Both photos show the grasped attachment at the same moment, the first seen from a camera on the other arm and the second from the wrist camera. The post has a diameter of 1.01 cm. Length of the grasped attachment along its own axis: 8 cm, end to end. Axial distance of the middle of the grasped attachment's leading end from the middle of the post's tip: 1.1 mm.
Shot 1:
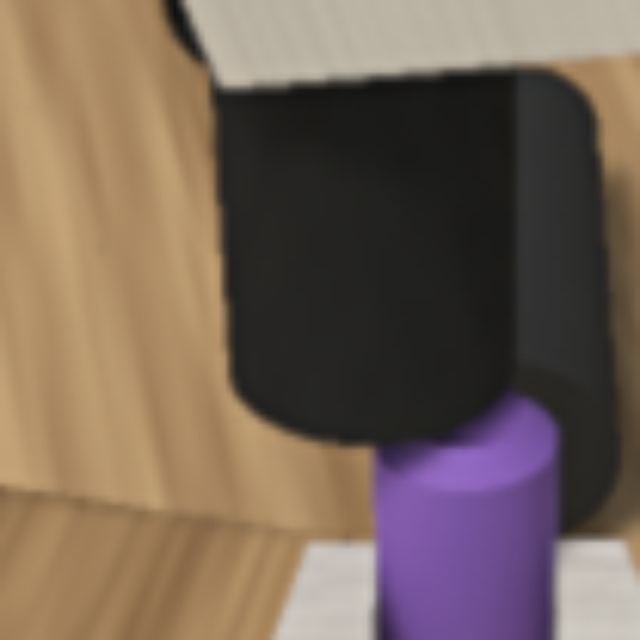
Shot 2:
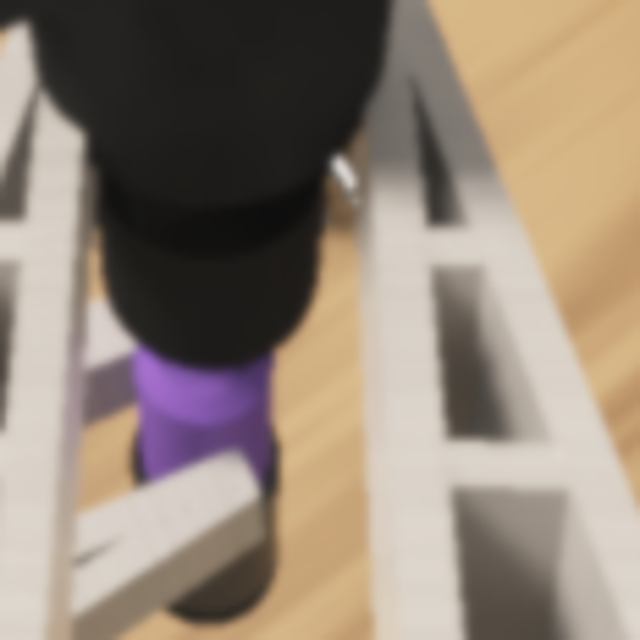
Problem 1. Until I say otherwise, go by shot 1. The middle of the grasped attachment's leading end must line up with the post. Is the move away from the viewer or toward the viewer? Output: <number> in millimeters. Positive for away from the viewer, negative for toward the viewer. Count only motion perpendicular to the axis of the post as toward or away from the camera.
-2.8
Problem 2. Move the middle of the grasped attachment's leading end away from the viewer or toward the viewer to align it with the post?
toward
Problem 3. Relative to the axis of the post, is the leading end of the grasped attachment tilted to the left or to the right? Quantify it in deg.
0.0°
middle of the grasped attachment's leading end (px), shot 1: (371, 368)
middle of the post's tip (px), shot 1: (464, 412)
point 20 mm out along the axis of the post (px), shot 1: (460, 75)
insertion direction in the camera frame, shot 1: [0.05, 0.82, 0.57]
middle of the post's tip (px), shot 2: (204, 348)
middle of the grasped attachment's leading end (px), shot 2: (209, 268)
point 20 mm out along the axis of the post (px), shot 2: (202, 240)
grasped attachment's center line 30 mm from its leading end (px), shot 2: (208, 85)
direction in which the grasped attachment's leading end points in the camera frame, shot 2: [0.06, 0.49, 0.87]
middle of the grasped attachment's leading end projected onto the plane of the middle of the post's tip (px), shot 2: (209, 274)
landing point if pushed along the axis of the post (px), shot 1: (372, 386)
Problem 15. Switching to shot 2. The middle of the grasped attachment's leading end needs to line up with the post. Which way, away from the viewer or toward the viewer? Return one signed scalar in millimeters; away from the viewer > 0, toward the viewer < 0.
-5.6
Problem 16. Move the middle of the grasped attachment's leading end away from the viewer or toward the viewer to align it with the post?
toward
